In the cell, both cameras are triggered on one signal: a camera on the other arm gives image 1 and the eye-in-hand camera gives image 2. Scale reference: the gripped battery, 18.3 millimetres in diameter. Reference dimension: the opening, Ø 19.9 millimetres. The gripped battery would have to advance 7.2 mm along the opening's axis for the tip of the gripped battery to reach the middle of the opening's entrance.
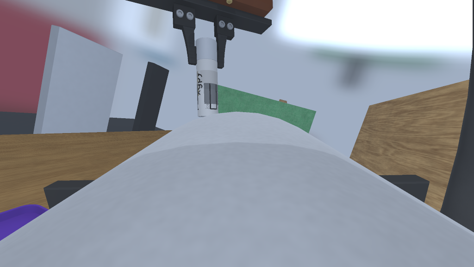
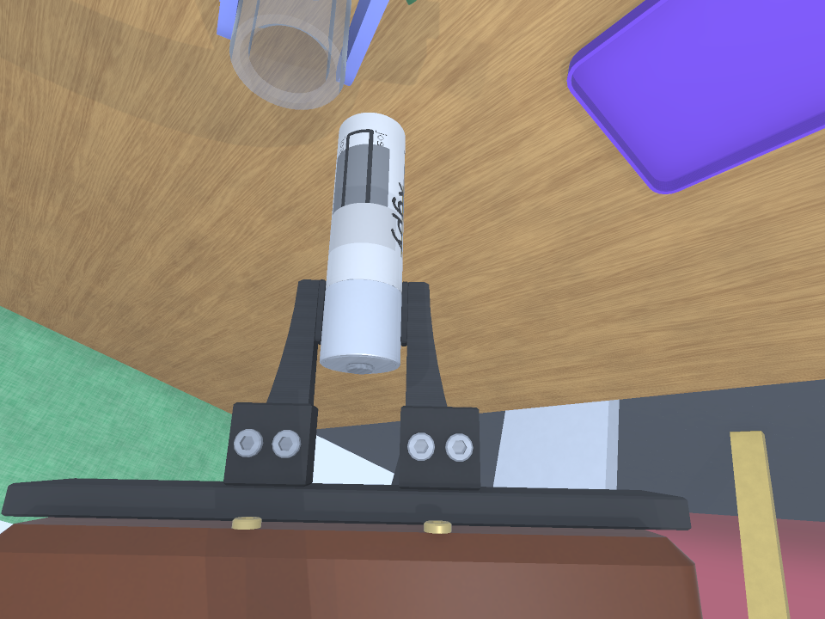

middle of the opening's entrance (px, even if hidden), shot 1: (236, 124)
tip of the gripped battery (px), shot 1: (208, 116)
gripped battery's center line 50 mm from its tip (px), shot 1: (206, 59)
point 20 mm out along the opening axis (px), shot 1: (235, 101)
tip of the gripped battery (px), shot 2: (372, 136)
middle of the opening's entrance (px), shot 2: (288, 67)
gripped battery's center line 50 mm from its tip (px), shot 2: (363, 304)
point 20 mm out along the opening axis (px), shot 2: (279, 130)
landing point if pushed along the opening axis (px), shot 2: (373, 115)
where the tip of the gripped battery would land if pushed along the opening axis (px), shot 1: (208, 124)
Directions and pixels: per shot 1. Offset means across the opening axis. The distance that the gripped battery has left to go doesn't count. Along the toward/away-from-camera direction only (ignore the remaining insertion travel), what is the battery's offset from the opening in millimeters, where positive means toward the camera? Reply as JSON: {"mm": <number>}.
{"mm": -7.2}
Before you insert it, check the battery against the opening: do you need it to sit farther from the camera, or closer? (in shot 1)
Closer
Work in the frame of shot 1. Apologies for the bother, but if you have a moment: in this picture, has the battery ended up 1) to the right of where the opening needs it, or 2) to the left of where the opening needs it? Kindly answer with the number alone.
2
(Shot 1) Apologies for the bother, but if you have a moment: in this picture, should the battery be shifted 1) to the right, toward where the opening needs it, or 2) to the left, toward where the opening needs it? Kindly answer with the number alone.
1
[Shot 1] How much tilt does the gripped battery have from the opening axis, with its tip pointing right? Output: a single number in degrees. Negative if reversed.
+0.1
